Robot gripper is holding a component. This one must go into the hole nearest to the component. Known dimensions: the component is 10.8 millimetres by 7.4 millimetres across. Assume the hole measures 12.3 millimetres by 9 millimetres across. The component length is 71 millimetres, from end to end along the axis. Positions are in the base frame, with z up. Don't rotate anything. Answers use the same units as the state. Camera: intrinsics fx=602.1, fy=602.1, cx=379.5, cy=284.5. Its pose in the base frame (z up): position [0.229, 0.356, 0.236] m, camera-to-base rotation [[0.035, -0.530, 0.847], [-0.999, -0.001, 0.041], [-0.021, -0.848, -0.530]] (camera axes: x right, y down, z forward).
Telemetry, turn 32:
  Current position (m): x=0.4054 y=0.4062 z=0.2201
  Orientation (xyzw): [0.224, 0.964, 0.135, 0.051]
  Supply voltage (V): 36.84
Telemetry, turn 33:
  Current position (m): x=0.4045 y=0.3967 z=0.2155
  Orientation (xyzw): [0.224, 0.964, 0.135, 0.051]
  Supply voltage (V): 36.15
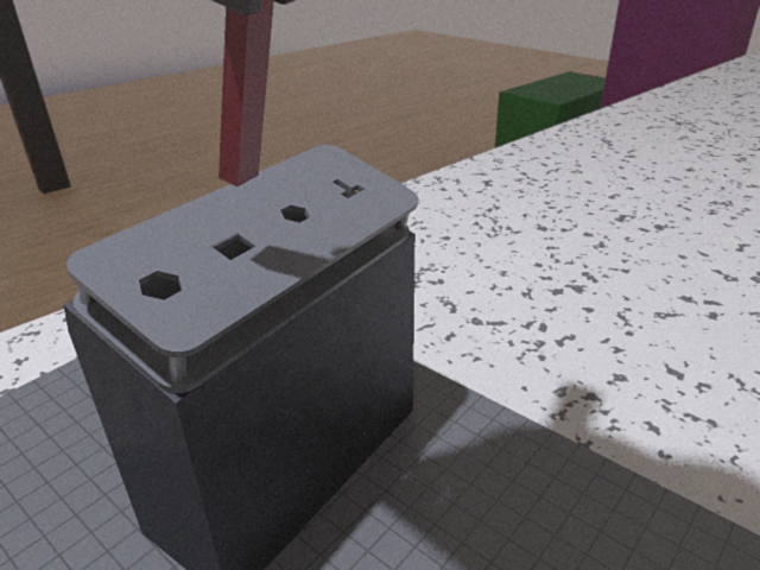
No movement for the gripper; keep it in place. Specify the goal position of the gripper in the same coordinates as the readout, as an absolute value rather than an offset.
x=0.4045 y=0.3967 z=0.2155
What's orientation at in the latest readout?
[0.224, 0.964, 0.135, 0.051]
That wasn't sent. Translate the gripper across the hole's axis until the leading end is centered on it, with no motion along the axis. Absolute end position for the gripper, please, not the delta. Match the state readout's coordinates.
x=0.4048 y=0.3965 z=0.2155
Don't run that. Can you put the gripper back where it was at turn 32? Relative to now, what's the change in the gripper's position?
x=0.0009 y=0.0095 z=0.0046
